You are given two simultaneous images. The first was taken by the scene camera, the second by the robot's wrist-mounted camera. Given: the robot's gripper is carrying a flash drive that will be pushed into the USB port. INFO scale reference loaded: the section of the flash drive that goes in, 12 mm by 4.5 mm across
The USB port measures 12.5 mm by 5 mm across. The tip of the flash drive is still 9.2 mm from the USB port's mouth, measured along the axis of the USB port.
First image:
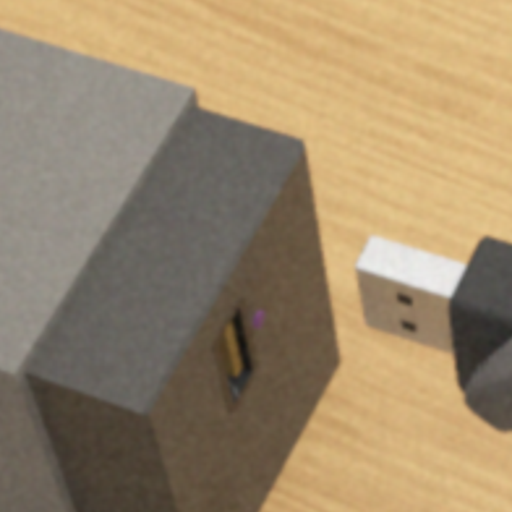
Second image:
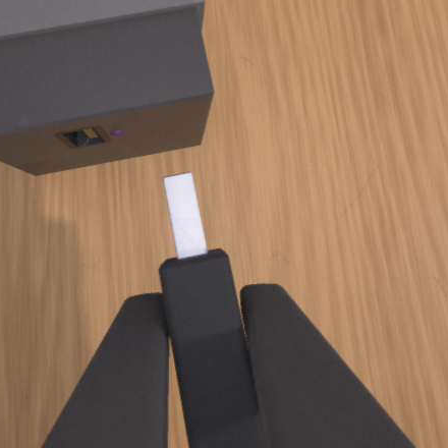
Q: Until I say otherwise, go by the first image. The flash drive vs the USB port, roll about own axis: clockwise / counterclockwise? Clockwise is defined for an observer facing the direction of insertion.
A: Counterclockwise
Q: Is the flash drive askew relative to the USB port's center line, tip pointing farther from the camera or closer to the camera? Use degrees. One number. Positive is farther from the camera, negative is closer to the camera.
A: -0.2
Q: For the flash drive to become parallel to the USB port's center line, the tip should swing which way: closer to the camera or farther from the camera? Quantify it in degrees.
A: Farther, 0.2 degrees
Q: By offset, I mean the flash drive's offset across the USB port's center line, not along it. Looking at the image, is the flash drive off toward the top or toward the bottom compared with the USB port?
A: It's off toward the top of the image.
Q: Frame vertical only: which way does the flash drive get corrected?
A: Toward the bottom
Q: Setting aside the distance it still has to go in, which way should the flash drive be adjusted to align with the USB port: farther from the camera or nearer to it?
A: Nearer
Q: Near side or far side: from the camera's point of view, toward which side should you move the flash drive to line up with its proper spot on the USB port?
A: Near side
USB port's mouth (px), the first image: (236, 356)
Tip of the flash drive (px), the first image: (367, 281)
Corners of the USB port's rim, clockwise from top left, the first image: (238, 305), (253, 370), (233, 406), (217, 341)
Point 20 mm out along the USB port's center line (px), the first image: (406, 415)
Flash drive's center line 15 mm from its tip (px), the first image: (495, 322)
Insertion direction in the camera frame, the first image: [-0.91, -0.30, 0.30]
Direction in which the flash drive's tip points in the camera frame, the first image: [-0.91, -0.29, 0.30]
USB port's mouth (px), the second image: (85, 138)
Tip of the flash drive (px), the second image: (178, 177)
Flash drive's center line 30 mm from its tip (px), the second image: (218, 385)
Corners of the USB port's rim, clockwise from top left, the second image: (61, 133), (94, 127), (105, 141), (77, 147)
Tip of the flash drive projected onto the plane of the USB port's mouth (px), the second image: (167, 122)
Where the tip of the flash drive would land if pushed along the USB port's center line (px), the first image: (291, 256)
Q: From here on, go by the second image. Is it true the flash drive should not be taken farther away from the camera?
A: No
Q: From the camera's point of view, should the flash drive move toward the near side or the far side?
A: Toward the far side.
